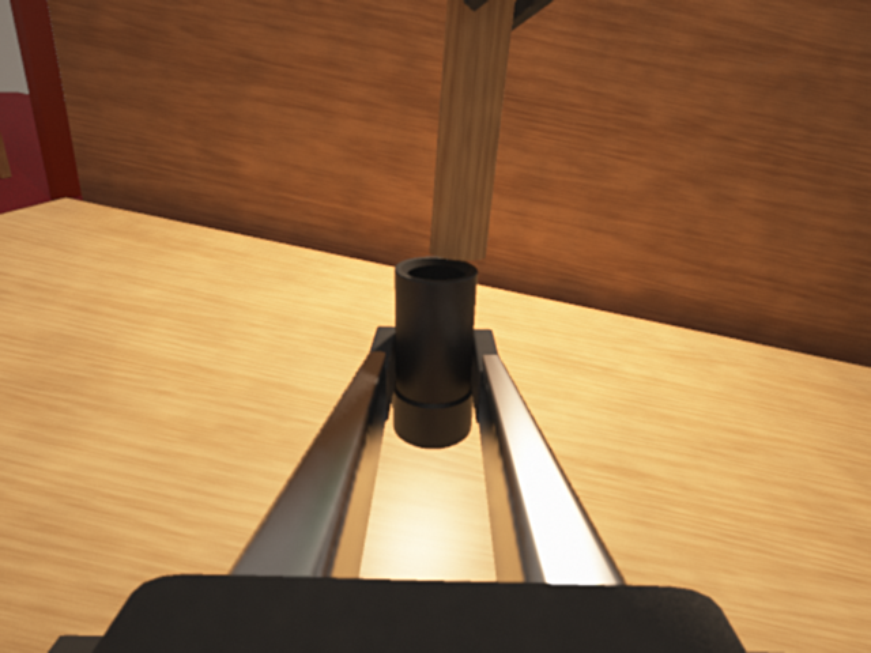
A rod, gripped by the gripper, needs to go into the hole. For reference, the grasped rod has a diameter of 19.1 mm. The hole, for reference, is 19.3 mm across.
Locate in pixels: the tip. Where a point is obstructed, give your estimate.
[457, 254]
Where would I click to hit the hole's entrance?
[436, 268]
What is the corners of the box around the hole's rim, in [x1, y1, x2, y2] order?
[407, 259, 465, 278]
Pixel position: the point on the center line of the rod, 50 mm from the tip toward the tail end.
[472, 88]
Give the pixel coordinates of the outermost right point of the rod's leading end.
[485, 256]
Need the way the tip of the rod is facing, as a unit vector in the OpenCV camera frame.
[-0.08, 0.93, 0.35]
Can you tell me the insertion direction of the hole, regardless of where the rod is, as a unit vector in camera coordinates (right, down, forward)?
[-0.02, 0.90, 0.44]
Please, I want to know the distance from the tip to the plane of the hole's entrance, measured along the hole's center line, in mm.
3.7 mm
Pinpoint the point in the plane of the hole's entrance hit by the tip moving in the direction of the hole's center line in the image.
[457, 264]
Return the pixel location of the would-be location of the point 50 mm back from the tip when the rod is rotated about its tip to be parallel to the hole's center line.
[464, 86]
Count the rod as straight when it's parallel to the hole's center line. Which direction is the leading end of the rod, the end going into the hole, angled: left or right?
left
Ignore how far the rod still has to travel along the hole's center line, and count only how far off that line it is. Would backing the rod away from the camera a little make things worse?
Yes
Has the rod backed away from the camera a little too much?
Yes
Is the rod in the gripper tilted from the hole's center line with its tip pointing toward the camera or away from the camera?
Toward
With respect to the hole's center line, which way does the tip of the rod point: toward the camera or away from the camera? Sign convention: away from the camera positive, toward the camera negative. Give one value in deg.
-6
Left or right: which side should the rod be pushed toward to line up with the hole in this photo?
left
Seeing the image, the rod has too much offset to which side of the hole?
The right
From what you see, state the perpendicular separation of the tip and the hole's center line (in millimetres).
8.3 mm
